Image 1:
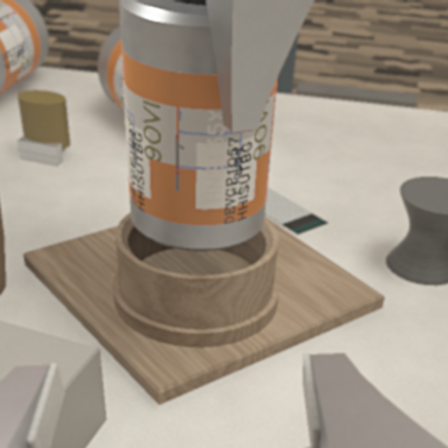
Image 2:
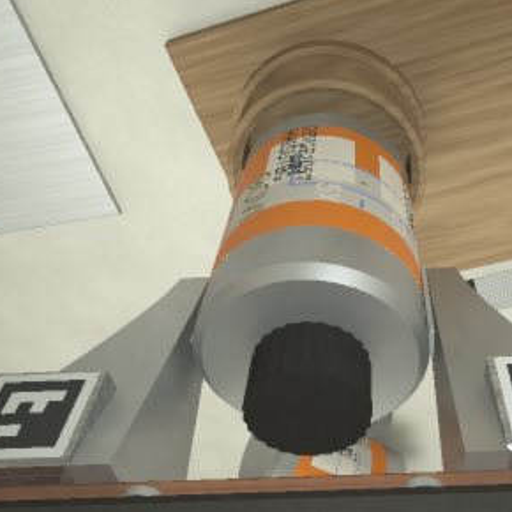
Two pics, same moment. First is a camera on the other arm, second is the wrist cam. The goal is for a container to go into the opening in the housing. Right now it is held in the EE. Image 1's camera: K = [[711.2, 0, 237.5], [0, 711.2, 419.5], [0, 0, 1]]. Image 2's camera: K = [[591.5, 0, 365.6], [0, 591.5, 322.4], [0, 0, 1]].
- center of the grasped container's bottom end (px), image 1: (197, 220)
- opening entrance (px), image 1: (197, 234)
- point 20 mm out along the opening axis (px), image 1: (198, 176)
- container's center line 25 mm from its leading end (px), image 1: (199, 143)
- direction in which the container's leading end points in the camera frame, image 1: [-0.06, 0.73, 0.69]
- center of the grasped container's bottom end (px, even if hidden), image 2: (326, 190)
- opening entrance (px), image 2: (326, 180)
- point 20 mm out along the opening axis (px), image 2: (323, 220)
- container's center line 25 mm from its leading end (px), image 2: (321, 243)
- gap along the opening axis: 5.2 mm
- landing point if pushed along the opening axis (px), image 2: (326, 180)
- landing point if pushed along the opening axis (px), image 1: (197, 234)
